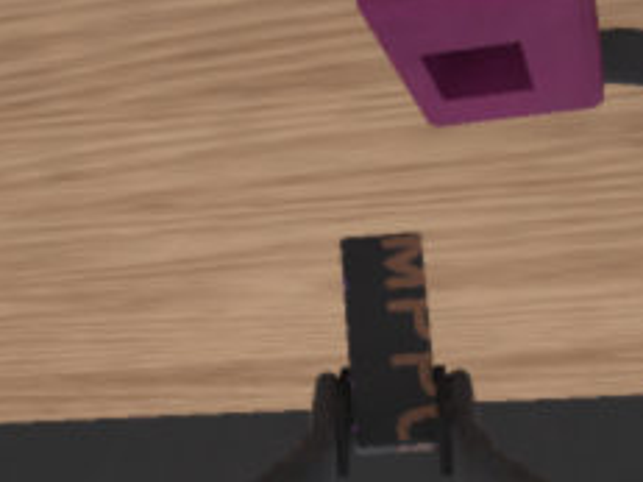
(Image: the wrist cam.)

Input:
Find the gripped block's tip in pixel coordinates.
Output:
(380, 247)

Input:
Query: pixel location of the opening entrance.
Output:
(479, 73)

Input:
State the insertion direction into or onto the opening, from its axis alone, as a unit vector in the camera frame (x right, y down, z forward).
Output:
[-0.03, -0.97, 0.22]

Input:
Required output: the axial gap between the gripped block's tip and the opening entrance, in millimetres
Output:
21.8 mm

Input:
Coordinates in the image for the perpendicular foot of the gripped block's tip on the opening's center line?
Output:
(488, 228)

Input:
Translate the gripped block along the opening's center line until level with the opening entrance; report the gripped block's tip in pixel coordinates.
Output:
(375, 100)

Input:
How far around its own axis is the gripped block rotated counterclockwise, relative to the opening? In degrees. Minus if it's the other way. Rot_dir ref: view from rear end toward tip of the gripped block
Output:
-14

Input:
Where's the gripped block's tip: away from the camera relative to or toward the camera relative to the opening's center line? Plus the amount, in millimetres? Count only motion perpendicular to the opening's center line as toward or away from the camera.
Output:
Away, 7.6 mm

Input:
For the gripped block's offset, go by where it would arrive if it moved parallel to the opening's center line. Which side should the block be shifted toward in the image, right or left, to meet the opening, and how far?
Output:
Right, 14.6 mm

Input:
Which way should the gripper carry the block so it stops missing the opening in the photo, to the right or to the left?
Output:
It should carry it to the right.

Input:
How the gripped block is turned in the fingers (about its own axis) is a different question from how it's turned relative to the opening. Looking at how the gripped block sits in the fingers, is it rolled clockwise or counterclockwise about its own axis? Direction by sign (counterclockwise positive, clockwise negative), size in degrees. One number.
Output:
-1

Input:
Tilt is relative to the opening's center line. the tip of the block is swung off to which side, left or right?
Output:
left
